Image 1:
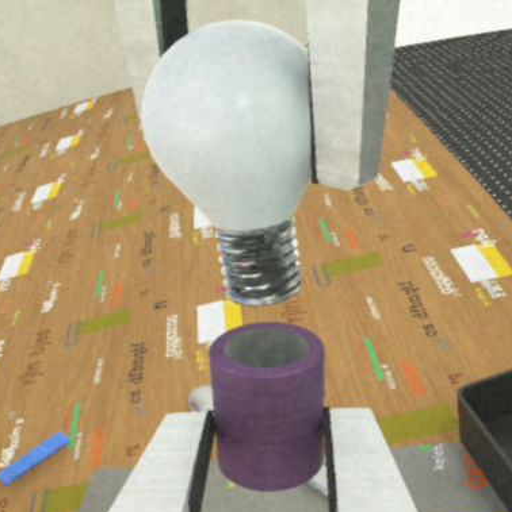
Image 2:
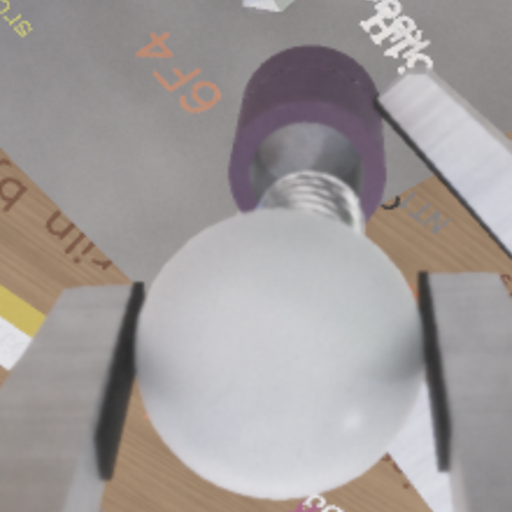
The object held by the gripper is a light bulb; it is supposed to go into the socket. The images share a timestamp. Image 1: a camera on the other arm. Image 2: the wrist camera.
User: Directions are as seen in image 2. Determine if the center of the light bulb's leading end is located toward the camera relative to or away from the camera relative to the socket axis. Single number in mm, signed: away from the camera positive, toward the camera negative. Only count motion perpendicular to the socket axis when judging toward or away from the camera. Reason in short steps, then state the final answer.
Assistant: Image 2: leading end at (311, 217), socket at (307, 176)
Image 1: leading end at (264, 291), socket at (266, 346)
Let g be the gap along the axis, d the offset away from image 2's camera, and s the offset to the right in image 2
s ≈ 0.8 mm
In image 2 it looks 5.2 mm out along the axis: 0.38 g + 0.92 d - 0.01 s = 5.2
In image 1 it looks 9.9 mm out along the axis: 0.88 g - 0.32 d - 0.36 s = 9.9
Solving: g = 11.9 mm, d = 0.8 mm
Answer: 0.8
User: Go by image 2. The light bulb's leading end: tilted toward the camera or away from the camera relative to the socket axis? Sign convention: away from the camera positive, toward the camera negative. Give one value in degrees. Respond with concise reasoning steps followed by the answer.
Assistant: If it were straight, the light bulb would be seen about 24° from end-on
It's seen about 28° from end-on
Its rear end leans 28 - 24 = 4° away from the camera, so its leading end points toward the camera
Answer: -4
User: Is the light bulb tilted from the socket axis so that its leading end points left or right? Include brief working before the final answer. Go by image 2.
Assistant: Leading end at (311, 217)
30 mm back along its center line: (282, 343)
If it were straight, that would be at (304, 332)
The difference has a component of 21.8 px left
At about 9.26 px/mm, that's 21.8 / 9.26 = 2.4 mm
Its rear end leans asin(2.4 / 30) = 5° that way, so its leading end points right
Answer: right
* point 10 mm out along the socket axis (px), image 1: (264, 298)
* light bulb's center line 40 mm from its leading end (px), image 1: (230, 66)
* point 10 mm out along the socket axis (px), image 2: (305, 206)
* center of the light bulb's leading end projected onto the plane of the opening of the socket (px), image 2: (312, 181)
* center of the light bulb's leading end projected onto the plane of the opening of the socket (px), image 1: (266, 349)
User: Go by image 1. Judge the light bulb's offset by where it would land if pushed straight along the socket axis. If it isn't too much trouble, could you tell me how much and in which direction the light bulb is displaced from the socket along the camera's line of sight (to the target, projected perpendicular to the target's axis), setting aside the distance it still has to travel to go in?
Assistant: 1.1 mm toward the camera
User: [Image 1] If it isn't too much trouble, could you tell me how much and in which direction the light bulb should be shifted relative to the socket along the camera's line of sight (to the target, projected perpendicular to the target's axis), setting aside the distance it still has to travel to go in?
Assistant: 1.1 mm away from the camera
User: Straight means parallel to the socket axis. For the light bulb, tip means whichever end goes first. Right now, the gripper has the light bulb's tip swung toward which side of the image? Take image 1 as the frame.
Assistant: Right
